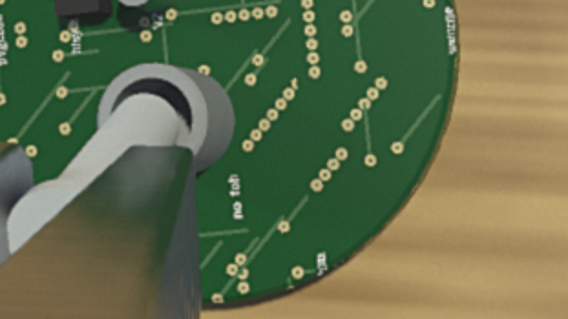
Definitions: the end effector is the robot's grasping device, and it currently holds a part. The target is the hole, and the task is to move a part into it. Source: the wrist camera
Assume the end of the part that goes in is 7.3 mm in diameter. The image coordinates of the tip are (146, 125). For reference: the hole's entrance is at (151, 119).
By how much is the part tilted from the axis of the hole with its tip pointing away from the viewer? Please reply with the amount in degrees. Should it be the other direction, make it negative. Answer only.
4.6
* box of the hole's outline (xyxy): [110, 77, 192, 162]
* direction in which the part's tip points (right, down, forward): [0.04, -0.32, 0.95]
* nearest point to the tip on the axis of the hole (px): (146, 119)
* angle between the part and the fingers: 0.0°
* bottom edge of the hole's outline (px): (148, 162)
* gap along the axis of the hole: 1 mm
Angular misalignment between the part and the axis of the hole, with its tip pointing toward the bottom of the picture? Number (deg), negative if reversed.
-20.9
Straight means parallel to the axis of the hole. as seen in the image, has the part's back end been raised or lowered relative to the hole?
it's been lowered.
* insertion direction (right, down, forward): [0.10, 0.05, 0.99]
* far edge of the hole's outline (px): (110, 117)
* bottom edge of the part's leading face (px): (147, 156)
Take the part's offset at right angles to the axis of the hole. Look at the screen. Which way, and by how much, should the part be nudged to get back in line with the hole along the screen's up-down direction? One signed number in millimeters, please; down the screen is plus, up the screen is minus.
-1 mm
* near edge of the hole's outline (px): (192, 121)
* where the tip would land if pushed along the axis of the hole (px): (151, 125)
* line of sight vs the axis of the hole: 18.9°
